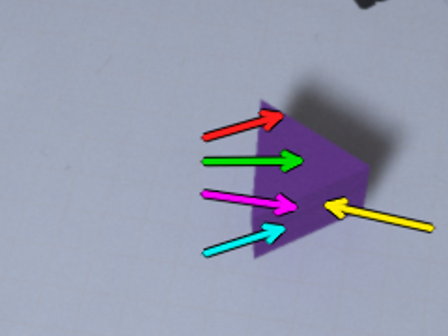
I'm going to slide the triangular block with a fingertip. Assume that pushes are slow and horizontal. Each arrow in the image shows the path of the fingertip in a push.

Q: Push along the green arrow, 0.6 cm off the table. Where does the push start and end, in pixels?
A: From [205, 161] to [298, 160]

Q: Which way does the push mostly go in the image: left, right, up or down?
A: right

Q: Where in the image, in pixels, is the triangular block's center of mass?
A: [293, 182]

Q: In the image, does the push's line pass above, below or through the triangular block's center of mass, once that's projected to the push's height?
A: Above it

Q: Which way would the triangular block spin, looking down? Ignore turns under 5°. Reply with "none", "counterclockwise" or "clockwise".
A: clockwise
